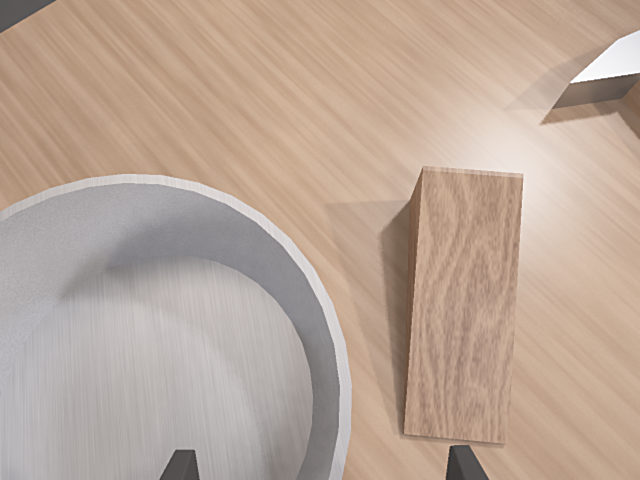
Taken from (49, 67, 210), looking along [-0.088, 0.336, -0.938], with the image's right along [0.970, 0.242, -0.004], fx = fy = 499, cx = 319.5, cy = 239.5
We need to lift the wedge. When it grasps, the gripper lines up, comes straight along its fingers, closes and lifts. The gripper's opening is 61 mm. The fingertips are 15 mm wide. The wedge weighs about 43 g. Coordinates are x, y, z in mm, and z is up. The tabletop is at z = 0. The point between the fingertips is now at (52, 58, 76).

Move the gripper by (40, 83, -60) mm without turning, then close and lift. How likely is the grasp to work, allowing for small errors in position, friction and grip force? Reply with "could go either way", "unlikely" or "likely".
likely

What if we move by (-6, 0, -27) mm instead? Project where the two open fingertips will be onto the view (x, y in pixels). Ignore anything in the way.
(198, 454) and (404, 451)

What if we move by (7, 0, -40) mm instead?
(247, 463) and (438, 460)

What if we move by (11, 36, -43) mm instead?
(288, 356) and (464, 354)
